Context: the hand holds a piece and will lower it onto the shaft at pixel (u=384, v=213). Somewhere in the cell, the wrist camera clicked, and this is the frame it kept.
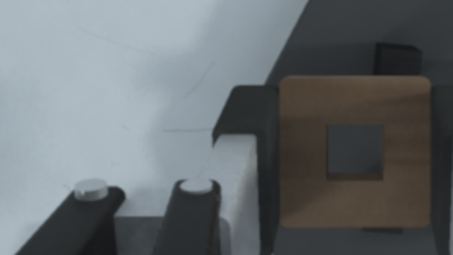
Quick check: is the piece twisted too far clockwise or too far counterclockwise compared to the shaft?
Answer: counterclockwise
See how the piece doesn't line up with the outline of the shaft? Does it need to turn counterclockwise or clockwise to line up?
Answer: clockwise
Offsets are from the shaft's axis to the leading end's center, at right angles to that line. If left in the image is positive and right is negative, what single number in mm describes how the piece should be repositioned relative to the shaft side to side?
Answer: -8.1 mm
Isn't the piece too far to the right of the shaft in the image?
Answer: No
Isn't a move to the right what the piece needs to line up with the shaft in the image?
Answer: Yes
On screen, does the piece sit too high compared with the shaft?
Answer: Yes
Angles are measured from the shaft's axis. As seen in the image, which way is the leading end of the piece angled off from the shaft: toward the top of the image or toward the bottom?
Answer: bottom
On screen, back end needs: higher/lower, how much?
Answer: Lower, 4°
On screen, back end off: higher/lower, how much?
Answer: Higher, 4°
